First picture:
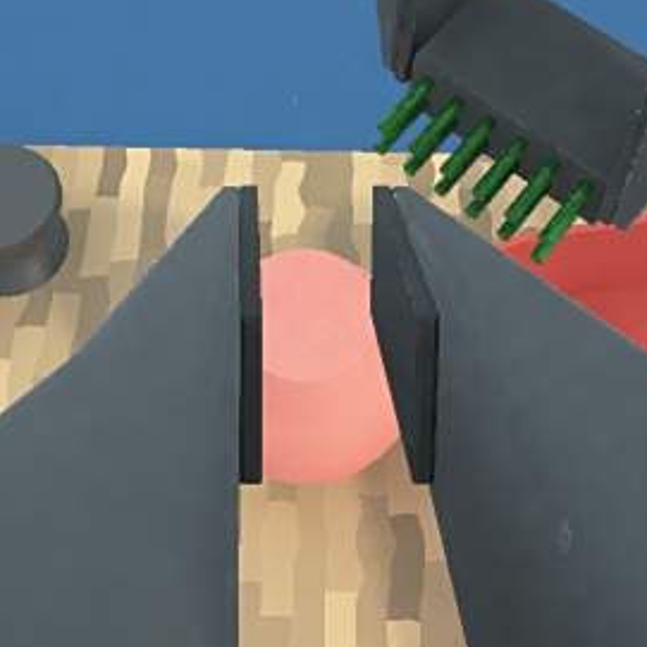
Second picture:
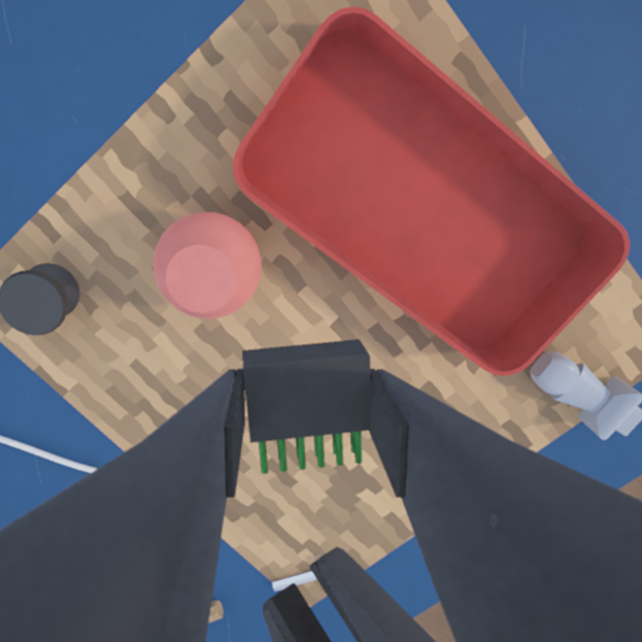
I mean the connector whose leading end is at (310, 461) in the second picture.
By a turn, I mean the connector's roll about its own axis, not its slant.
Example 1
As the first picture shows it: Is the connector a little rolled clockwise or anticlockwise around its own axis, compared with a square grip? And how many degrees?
4.3 deg clockwise

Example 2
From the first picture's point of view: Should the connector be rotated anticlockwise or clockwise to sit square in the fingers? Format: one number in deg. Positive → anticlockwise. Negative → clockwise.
4.3
